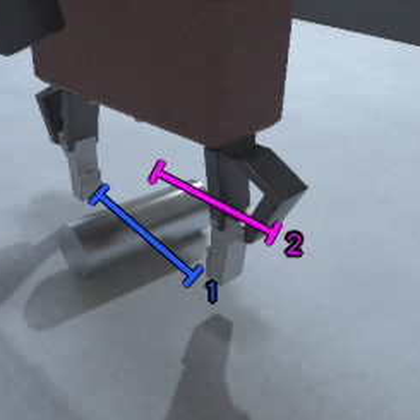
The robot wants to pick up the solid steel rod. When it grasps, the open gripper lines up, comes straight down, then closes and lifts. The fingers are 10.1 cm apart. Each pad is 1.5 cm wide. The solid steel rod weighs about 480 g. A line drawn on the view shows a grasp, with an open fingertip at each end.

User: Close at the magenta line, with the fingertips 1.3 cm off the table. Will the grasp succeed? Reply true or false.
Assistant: false
